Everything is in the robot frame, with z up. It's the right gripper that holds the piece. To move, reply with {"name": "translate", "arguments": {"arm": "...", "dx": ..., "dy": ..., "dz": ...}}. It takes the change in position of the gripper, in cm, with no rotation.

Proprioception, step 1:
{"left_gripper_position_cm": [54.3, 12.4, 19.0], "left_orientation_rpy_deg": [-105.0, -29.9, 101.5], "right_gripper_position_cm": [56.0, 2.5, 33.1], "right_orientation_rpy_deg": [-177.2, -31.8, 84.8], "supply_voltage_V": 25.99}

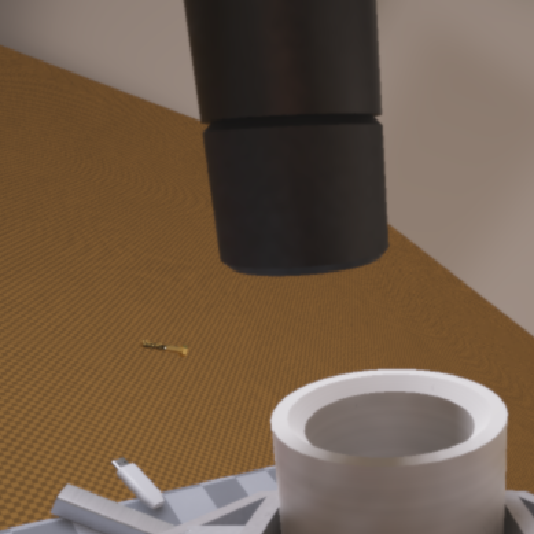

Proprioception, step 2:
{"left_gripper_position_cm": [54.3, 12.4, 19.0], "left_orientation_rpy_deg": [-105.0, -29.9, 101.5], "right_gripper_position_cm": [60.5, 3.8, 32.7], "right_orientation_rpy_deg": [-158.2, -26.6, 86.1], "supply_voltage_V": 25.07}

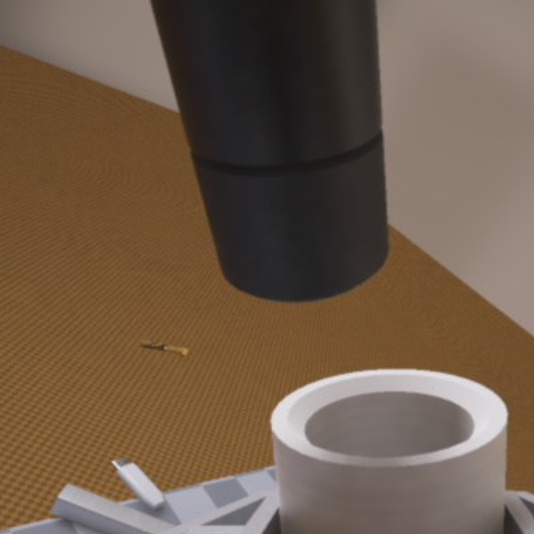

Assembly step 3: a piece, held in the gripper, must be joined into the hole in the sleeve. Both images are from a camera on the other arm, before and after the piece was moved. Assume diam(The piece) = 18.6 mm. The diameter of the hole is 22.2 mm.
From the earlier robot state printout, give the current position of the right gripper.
[60.5, 3.8, 32.7]
